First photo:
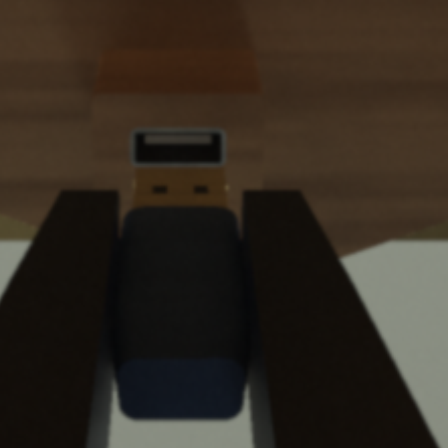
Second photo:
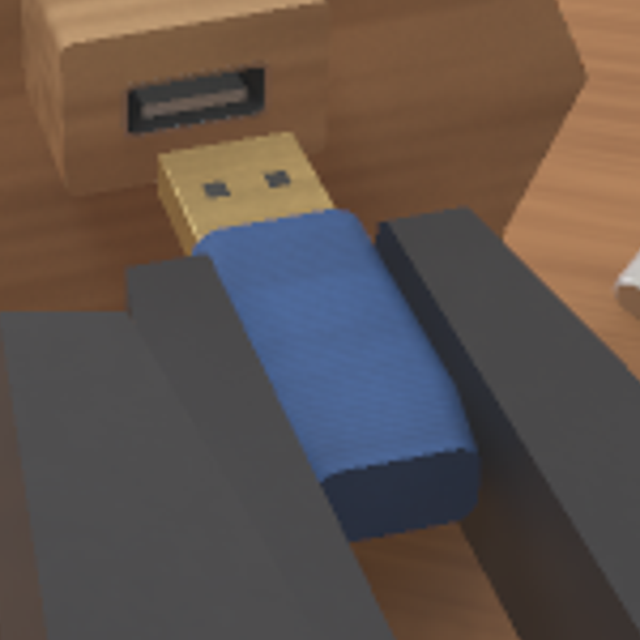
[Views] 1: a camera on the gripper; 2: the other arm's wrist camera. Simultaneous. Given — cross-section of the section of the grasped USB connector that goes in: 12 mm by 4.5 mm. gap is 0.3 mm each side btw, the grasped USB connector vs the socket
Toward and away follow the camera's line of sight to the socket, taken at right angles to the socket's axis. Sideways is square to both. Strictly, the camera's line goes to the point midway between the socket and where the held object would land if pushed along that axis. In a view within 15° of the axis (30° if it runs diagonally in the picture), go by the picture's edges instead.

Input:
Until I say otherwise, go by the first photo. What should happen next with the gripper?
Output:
It's lined up and straight, so guide it straight in.
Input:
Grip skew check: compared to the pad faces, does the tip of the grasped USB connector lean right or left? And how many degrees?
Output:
0°
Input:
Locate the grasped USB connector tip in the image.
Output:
(180, 180)
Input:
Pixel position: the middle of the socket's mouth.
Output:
(178, 147)
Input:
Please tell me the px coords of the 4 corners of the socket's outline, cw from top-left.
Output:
(133, 131), (222, 131), (221, 163), (134, 163)
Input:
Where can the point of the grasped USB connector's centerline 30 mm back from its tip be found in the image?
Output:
(180, 340)
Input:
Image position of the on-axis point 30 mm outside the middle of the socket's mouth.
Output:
(177, 285)
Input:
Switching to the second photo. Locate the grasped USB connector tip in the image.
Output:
(224, 161)
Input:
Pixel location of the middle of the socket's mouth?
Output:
(196, 100)
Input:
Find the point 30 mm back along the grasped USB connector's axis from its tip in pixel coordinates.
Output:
(359, 426)
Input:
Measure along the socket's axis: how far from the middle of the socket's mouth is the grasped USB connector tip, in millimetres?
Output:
8.5 mm
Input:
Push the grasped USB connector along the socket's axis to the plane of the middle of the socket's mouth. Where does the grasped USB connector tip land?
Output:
(193, 101)
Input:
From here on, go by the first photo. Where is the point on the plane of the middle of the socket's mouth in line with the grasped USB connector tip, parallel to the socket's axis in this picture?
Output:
(180, 147)
